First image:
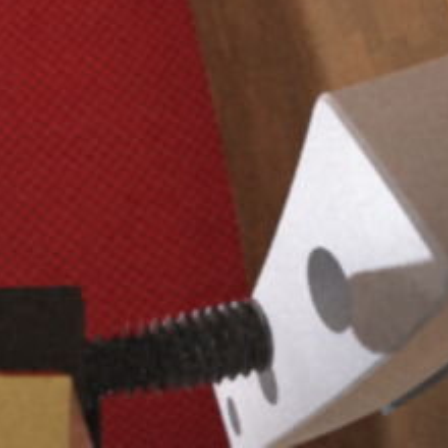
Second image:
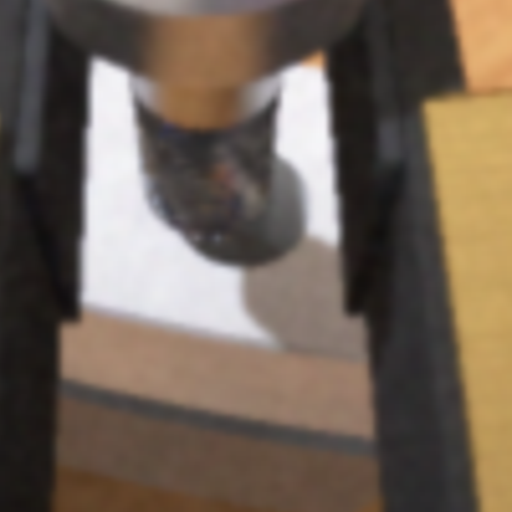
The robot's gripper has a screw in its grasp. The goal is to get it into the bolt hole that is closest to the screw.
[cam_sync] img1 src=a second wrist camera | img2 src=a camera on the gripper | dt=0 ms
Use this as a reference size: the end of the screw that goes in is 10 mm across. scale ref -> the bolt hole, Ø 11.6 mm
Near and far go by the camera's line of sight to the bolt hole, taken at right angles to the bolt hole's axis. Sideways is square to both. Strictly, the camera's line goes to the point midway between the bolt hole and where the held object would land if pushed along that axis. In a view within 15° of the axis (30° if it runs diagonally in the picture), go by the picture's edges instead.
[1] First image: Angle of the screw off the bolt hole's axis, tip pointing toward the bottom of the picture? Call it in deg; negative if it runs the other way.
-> +1

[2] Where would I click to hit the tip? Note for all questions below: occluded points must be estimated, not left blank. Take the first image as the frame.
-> (260,333)

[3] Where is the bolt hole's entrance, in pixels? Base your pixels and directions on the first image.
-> (328,290)

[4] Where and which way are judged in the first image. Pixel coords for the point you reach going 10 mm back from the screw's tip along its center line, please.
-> (175,354)

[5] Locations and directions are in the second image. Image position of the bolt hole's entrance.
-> (242,205)

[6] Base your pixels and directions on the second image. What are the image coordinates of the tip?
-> (207,185)

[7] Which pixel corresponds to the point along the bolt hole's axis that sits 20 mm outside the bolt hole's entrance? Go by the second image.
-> (246,120)

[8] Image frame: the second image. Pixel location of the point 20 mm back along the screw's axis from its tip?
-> (206,82)

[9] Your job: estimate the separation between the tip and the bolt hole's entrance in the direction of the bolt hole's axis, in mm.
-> 8.7

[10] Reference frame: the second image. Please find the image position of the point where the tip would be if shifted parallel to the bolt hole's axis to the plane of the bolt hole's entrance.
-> (208,218)

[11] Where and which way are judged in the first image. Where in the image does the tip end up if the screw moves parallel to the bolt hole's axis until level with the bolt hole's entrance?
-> (327,310)
